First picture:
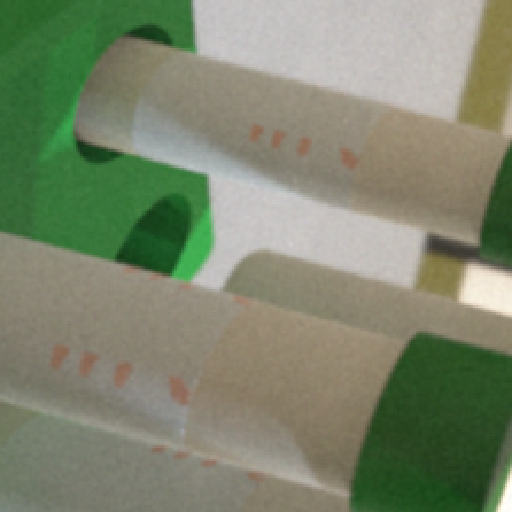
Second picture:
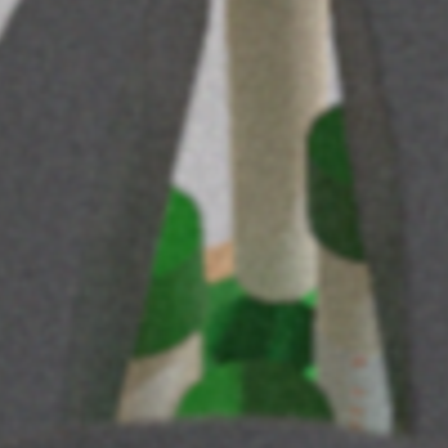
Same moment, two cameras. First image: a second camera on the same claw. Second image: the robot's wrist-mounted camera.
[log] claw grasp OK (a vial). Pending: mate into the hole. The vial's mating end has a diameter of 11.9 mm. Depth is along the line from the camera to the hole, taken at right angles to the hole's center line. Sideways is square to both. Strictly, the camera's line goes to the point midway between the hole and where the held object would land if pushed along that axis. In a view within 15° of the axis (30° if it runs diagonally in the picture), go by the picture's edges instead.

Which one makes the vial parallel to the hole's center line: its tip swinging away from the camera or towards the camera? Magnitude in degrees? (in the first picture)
towards, 0.1°
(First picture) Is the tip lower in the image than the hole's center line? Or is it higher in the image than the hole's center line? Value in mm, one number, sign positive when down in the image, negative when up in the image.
1.7
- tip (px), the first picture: [237, 295]
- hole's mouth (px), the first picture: [150, 257]
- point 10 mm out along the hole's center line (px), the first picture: [226, 277]
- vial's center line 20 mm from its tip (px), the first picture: [390, 337]
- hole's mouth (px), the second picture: [266, 335]
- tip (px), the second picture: [280, 269]
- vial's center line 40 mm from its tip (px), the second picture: [276, 16]
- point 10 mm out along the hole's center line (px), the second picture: [265, 279]
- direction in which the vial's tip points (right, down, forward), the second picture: [0.00, 0.84, 0.54]
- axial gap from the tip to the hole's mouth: 11.8 mm
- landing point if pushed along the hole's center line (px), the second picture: [281, 335]
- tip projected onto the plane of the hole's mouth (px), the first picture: [147, 271]
